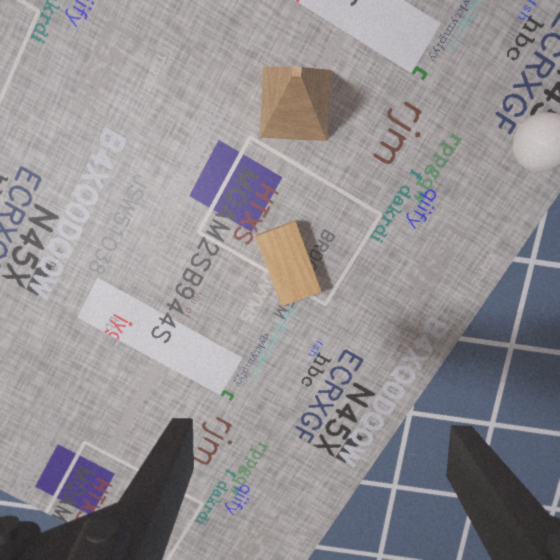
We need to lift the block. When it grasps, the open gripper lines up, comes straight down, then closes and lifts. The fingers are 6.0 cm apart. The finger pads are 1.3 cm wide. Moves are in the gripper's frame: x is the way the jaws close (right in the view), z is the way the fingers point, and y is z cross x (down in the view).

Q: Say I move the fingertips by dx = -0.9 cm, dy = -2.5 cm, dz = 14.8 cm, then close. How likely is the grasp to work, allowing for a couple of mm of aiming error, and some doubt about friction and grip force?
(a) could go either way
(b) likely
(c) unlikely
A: a

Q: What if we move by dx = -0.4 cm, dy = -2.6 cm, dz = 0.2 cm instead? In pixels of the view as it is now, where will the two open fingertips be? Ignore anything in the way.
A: [174, 335] and [435, 341]

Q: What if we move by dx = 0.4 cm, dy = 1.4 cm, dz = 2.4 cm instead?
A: [225, 445] and [431, 450]

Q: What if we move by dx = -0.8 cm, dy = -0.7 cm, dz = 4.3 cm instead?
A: [195, 355] and [382, 359]

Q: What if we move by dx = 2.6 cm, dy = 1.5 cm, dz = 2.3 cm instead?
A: [298, 453] and [507, 459]

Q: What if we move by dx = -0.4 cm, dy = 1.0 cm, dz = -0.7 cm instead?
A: [170, 498] and [436, 506]

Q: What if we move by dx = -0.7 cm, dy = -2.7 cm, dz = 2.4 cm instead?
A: [183, 307] and [400, 312]
